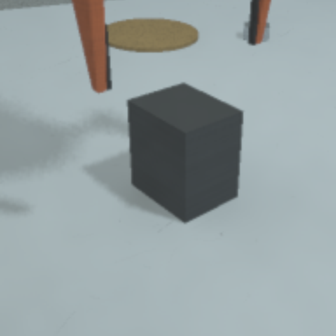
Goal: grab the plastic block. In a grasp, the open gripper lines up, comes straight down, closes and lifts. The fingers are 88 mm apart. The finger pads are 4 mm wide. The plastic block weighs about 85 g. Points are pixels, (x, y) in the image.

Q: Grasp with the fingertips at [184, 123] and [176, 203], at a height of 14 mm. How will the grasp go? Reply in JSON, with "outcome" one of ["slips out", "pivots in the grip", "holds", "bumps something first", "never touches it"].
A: {"outcome": "holds"}
